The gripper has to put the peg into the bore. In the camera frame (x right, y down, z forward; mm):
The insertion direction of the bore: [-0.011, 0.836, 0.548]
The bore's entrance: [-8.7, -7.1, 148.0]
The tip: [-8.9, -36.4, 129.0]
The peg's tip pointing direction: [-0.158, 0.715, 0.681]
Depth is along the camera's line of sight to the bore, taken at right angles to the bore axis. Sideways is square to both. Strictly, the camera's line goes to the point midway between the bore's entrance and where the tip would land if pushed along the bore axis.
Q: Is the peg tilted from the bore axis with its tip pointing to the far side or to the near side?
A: Far side
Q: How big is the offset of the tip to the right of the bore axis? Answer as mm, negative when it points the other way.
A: -1
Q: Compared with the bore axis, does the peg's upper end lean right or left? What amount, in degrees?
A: 8° right
